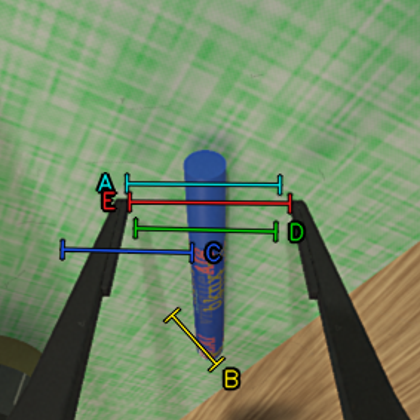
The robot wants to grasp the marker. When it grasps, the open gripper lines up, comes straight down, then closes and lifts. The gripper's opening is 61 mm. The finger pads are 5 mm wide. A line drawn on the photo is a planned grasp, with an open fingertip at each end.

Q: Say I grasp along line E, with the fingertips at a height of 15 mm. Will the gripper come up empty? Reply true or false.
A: true
